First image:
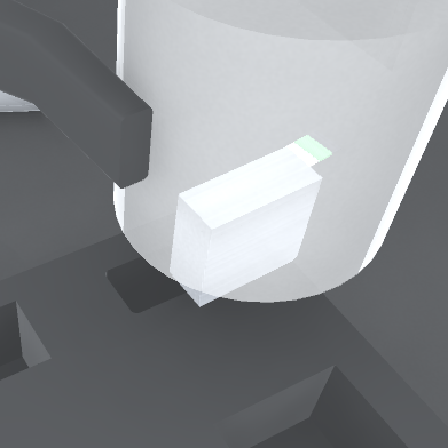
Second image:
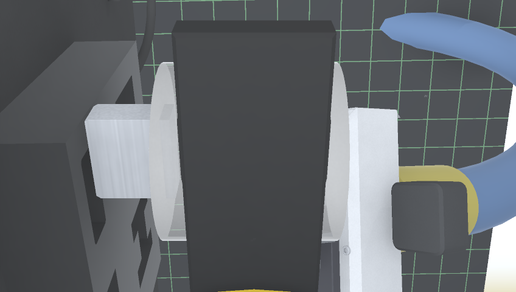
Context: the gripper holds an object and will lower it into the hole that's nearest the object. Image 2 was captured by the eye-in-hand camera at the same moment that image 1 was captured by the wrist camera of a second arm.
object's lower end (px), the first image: (232, 267)
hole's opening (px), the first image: (175, 269)
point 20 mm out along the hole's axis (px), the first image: (185, 205)
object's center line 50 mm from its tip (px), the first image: (274, 79)
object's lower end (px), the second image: (95, 151)
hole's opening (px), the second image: (94, 193)
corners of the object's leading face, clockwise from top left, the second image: (93, 106), (104, 177), (96, 196), (84, 121)
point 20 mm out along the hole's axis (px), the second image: (158, 192)
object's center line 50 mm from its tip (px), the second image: (254, 151)
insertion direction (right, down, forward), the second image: [-1.00, 0.02, 0.01]
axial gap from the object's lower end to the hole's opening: 0.4 mm
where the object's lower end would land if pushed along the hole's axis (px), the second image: (93, 151)
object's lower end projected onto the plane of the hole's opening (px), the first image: (232, 268)
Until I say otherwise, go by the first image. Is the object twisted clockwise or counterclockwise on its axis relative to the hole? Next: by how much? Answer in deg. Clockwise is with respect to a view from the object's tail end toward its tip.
counterclockwise, 2 degrees
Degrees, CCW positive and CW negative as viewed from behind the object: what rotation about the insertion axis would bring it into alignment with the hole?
-2°
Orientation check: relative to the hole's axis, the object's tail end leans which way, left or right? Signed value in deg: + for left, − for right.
1
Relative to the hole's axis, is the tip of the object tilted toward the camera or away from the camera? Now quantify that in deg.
away, 1 degree
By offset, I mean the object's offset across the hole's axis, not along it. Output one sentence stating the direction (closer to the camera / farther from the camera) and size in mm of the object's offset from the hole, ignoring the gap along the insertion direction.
The object is 3.2 mm farther from the camera.
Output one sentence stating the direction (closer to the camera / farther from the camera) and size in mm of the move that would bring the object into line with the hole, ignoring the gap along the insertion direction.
Move it 3.2 mm closer to the camera.
